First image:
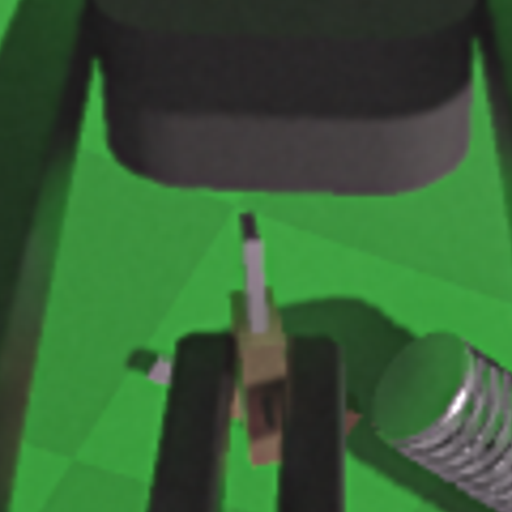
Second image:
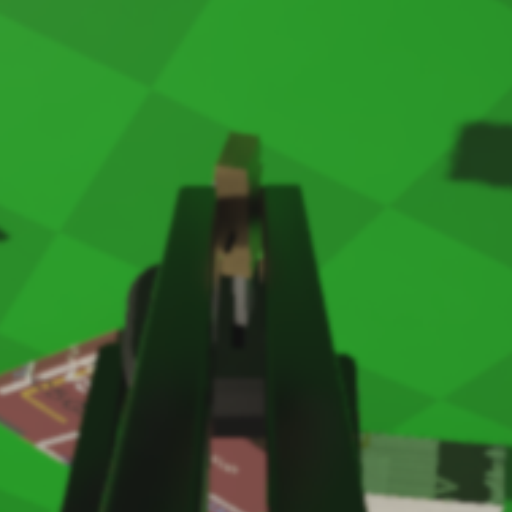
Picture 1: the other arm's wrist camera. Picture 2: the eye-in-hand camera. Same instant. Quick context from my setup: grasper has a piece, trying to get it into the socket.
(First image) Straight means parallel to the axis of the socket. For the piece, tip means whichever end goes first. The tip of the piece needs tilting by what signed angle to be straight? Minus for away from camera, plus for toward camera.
-6.7°
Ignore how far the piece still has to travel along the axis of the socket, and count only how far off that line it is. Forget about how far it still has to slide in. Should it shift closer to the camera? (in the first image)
No
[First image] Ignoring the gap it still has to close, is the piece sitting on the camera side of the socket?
Yes
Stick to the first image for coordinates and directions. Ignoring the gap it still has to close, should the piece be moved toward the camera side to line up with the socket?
No
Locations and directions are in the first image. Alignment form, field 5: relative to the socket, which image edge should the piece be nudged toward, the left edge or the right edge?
Right edge
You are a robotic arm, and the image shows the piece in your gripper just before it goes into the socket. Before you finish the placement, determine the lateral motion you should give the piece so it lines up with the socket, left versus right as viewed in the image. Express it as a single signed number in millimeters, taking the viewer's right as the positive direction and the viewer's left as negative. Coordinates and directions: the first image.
+2 mm
